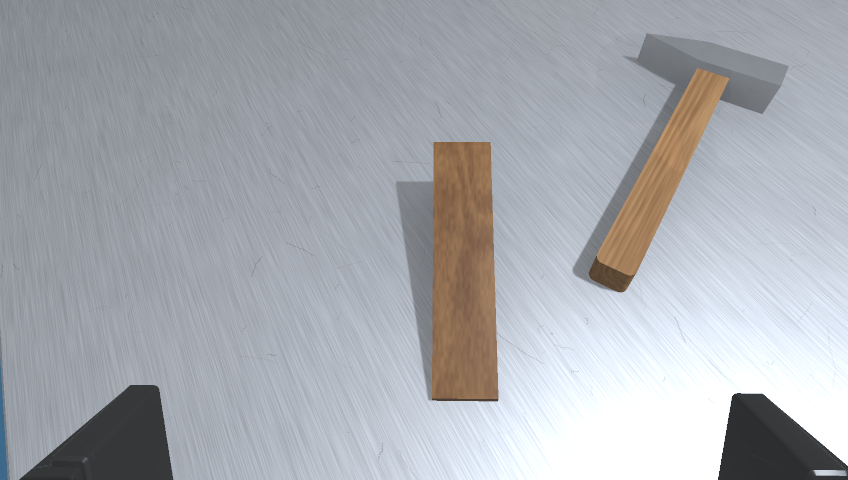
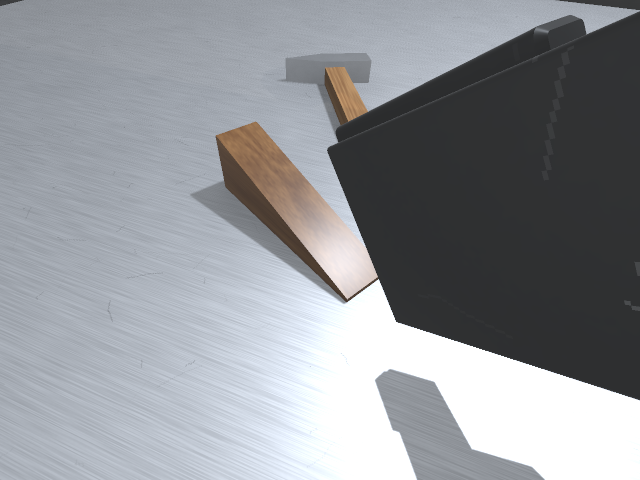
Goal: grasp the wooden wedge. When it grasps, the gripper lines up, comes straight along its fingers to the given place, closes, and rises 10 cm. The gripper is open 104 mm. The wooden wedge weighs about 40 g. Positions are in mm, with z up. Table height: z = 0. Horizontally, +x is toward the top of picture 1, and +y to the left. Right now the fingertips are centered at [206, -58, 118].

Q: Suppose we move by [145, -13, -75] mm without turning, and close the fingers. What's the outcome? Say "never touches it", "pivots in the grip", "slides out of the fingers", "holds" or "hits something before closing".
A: never touches it
